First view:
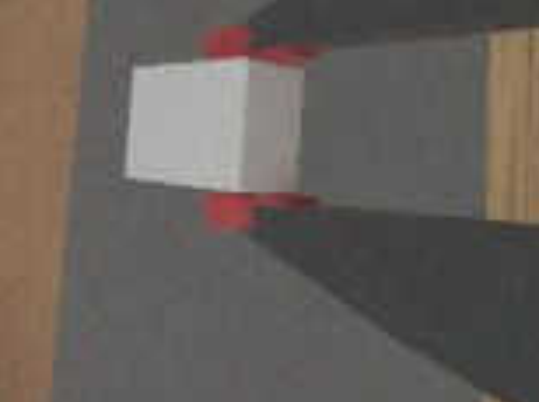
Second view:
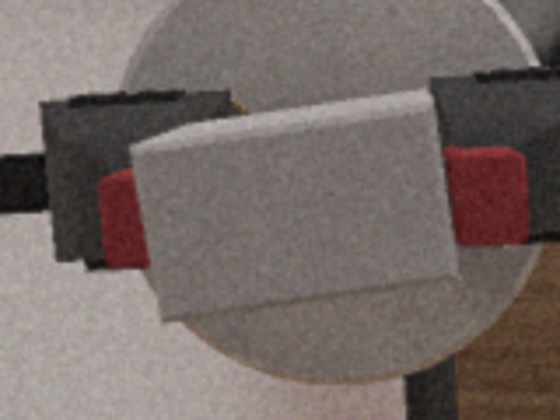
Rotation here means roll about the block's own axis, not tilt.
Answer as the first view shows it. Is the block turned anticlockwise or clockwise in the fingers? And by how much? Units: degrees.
Clockwise, 5°
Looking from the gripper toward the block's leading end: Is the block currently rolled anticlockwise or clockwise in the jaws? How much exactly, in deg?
Clockwise, 5°
